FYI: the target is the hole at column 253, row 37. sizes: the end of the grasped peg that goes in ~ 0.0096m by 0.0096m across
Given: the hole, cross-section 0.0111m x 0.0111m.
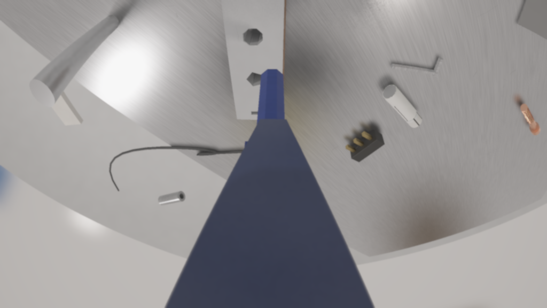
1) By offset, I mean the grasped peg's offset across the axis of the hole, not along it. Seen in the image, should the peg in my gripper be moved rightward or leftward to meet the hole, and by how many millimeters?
Leftward, 13.3 mm

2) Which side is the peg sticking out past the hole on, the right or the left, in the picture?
right

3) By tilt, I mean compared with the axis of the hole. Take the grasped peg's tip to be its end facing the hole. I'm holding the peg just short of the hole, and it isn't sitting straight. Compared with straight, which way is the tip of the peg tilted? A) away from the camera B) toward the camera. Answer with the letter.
A

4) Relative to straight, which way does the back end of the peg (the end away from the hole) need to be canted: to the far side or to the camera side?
Far side

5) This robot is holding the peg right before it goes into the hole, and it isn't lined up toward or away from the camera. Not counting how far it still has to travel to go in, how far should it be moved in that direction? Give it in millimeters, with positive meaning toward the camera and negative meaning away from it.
-2.9 mm

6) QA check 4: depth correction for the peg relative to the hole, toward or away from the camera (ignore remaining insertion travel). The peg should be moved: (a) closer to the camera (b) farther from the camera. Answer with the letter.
b

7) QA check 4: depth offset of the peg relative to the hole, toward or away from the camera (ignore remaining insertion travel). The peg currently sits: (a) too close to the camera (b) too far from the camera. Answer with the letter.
a

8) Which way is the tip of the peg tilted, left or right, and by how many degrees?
Left, 2 degrees

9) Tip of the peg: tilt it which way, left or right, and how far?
2° to the right

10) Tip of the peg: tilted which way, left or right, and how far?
2° to the left
